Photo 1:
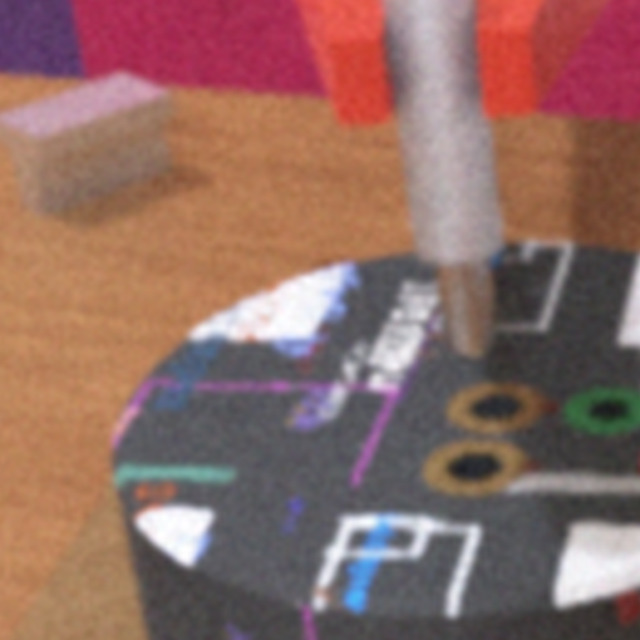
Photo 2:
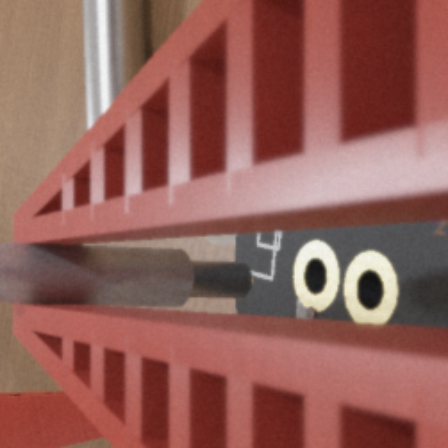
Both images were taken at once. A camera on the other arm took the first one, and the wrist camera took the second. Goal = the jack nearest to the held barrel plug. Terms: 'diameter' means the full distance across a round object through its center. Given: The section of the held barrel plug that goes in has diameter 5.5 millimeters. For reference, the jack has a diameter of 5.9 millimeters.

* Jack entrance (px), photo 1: (475, 467)
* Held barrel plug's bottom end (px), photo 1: (471, 348)
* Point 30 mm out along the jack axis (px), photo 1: (450, 194)
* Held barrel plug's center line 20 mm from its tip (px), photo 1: (448, 158)
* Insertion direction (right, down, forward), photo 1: [0.07, 0.87, 0.49]
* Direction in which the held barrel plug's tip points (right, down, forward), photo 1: [0.10, 0.88, 0.47]
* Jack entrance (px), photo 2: (315, 276)
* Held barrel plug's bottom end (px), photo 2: (245, 280)
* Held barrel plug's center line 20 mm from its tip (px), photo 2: (120, 276)
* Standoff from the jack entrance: 13 mm
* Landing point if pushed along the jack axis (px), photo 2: (322, 280)
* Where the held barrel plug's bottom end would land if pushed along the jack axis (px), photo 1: (481, 458)
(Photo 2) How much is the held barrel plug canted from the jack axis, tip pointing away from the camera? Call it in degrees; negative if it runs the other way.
1
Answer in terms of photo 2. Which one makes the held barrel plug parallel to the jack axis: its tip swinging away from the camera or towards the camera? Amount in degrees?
1° towards
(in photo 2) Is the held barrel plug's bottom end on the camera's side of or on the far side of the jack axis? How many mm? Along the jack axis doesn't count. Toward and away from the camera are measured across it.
2 mm to the camera's side
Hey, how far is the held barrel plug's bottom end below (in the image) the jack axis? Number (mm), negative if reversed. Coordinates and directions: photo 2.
1
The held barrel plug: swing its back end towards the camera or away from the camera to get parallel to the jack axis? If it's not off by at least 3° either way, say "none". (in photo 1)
none
